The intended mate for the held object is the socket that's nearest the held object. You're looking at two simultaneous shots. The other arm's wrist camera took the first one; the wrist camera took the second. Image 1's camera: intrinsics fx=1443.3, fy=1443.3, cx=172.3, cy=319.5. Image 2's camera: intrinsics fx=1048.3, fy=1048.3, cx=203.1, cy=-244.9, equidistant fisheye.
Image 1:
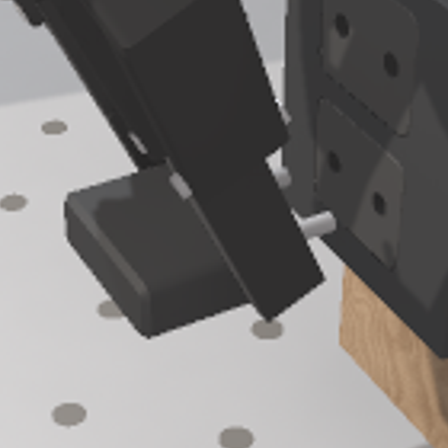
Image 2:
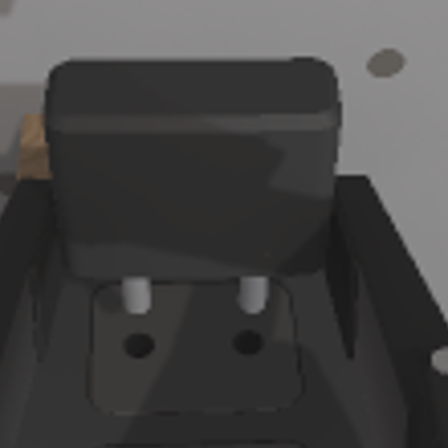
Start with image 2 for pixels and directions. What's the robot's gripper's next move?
It's lined up and straight, so slide it straight in.
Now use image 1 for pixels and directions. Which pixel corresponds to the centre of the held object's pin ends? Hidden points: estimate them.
(309,197)
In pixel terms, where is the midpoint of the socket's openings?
(356,183)
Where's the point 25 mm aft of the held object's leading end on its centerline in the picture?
(210,230)
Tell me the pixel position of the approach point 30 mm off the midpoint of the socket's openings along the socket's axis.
(238,220)
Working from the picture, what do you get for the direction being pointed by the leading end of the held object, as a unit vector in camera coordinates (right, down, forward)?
[0.88, -0.31, 0.35]
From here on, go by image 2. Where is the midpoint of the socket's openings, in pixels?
(193,344)
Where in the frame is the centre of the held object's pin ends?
(194,305)
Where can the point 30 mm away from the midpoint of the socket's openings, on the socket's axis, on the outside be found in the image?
(196,240)
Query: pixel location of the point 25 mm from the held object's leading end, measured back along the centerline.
(193,211)
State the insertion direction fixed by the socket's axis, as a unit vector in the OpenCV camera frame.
[-0.02, 0.91, 0.41]
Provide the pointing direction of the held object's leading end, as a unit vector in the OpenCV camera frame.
[0.00, 0.91, 0.42]
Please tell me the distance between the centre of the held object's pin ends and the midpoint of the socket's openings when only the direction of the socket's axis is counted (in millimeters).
12
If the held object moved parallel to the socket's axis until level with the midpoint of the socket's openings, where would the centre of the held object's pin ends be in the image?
(193,344)
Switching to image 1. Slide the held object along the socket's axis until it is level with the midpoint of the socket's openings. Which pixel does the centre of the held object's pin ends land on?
(356,183)
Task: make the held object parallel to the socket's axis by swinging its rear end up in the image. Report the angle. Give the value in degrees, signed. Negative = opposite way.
0.5
